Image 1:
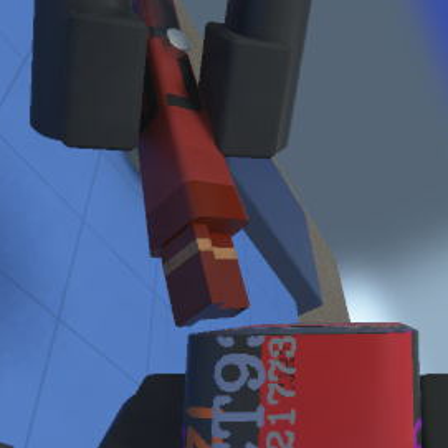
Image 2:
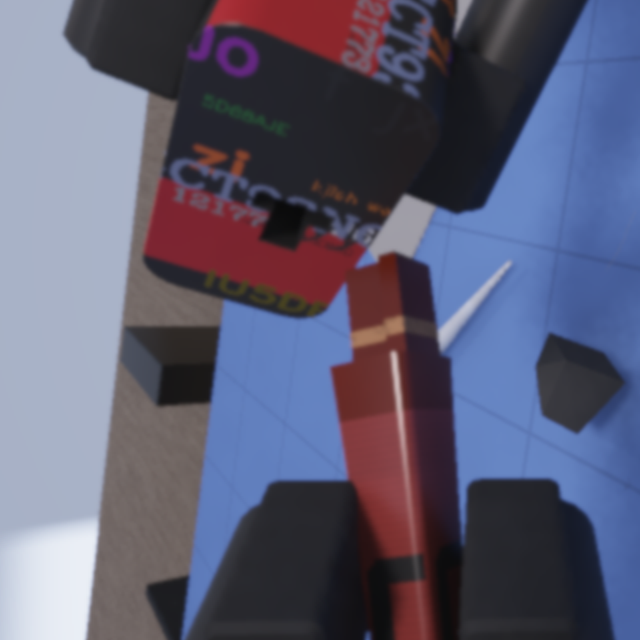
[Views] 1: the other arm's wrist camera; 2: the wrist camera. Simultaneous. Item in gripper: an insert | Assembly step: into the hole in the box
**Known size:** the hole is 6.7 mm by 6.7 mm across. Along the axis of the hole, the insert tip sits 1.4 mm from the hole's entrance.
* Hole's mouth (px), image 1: (305, 326)
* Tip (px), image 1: (219, 313)
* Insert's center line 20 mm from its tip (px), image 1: (179, 155)
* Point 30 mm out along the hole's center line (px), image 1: (309, 64)
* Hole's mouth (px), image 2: (286, 226)
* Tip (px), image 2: (382, 265)
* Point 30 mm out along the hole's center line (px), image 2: (177, 599)
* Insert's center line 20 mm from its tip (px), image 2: (407, 496)
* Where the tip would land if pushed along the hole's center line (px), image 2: (384, 252)
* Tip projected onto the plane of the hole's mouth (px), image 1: (218, 328)
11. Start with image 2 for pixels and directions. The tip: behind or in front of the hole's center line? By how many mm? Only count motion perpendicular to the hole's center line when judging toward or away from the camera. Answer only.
Behind, 0.7 mm
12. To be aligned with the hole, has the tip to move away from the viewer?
No
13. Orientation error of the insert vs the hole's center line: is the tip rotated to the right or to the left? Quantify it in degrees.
Left, 16.7 deg
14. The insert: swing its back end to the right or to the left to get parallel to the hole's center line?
Left
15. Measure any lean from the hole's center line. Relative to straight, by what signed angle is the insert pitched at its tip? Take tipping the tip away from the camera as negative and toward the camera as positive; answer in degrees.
+16.1°
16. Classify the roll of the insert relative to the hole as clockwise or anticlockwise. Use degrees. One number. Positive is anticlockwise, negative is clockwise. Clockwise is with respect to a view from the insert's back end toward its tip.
-38.0
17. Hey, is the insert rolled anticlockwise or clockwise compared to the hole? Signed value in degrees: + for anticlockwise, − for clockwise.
-38.0
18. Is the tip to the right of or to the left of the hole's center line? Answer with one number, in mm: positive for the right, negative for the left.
+9.0
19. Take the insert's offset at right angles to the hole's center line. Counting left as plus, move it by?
9.0 mm
